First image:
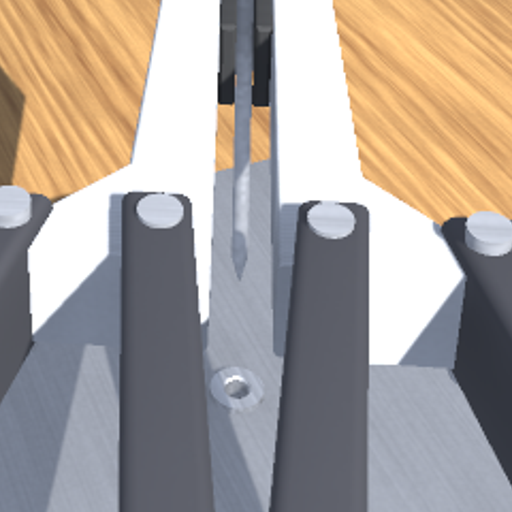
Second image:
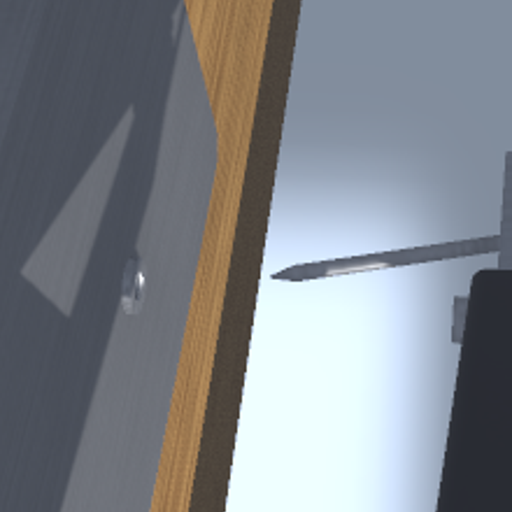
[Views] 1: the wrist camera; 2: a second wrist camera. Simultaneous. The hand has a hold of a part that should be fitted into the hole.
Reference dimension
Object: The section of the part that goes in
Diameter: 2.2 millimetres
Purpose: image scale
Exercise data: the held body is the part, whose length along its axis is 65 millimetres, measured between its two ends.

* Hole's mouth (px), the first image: (236, 387)
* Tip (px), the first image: (239, 280)
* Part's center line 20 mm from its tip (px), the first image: (242, 138)
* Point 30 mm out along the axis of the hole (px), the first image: (243, 218)
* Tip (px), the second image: (269, 277)
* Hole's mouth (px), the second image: (138, 285)
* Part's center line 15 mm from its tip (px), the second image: (381, 260)
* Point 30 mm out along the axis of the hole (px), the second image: (367, 296)
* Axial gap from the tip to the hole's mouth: 17 mm
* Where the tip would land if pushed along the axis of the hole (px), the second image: (144, 271)
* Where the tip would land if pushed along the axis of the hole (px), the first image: (235, 371)

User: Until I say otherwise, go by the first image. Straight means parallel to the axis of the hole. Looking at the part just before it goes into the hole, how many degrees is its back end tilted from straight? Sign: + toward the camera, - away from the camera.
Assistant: -18°

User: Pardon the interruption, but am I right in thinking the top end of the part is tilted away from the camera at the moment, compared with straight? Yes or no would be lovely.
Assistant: Yes

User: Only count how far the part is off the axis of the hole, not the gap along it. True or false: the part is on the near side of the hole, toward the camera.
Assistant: False
